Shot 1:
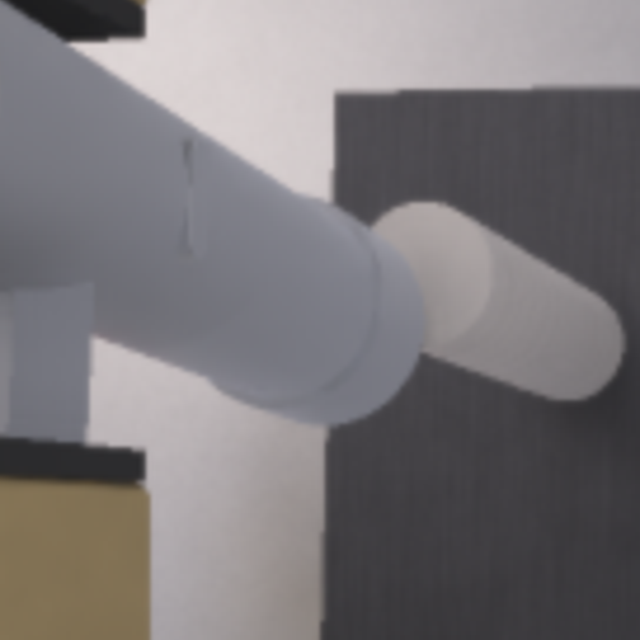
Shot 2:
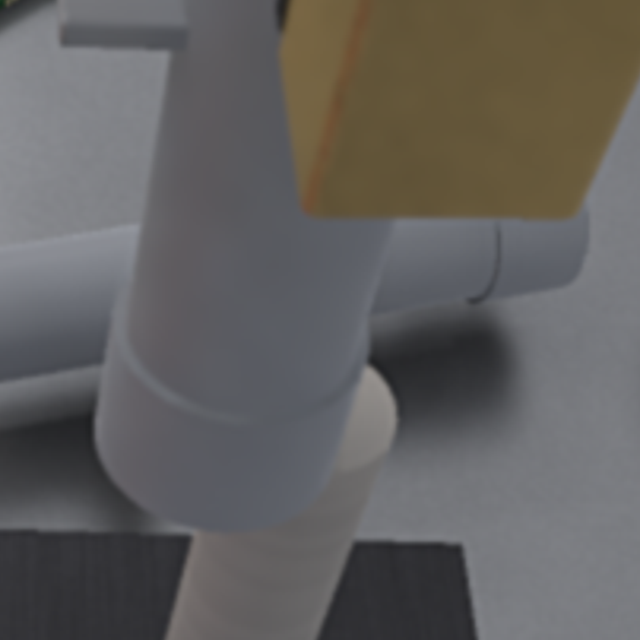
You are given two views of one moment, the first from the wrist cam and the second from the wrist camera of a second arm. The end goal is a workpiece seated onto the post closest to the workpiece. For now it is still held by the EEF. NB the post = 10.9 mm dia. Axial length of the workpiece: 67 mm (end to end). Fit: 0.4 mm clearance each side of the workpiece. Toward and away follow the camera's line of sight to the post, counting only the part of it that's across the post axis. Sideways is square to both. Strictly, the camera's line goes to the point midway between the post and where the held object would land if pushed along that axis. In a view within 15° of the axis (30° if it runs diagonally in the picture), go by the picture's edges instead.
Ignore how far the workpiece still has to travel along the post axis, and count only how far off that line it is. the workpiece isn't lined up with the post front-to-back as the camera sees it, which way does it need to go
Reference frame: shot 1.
forward, toward the camera
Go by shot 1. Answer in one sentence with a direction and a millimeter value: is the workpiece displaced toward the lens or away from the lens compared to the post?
It is displaced 5 mm away from the lens.
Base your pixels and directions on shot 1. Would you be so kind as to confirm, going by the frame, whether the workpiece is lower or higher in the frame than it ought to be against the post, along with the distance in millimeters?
Lower, 6 mm
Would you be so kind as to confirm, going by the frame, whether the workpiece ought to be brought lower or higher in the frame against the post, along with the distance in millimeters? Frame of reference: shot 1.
Higher, 6 mm
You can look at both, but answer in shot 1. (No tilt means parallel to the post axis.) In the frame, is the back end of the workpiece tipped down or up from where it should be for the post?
up
